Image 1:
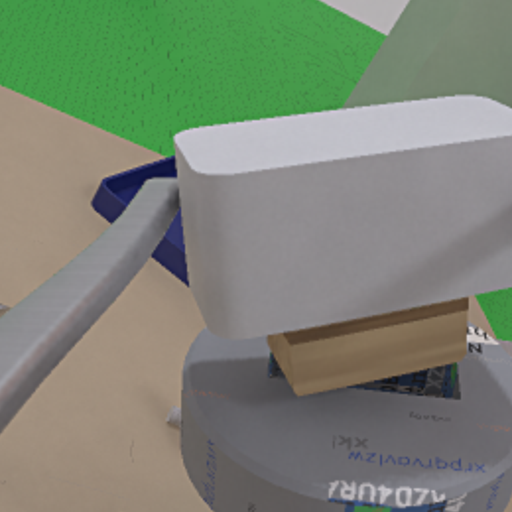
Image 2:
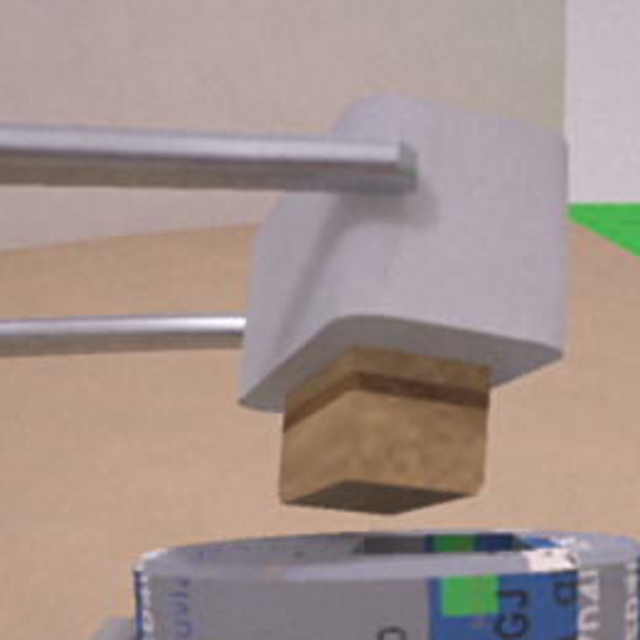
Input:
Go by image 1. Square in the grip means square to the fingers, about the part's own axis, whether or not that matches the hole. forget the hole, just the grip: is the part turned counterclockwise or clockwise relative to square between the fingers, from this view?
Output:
counterclockwise
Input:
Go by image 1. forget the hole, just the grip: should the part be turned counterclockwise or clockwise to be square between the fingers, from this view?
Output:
clockwise
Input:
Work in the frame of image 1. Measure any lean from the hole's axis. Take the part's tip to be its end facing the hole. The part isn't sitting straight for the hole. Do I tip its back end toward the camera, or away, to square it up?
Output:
Toward
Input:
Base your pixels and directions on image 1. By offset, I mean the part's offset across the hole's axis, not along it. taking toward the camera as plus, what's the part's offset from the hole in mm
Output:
+8.7 mm
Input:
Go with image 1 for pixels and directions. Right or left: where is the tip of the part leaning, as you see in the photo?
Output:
right
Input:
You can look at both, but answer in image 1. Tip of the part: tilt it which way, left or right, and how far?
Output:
10° to the left
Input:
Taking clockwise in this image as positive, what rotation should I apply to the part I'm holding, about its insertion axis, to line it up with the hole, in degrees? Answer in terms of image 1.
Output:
+21°
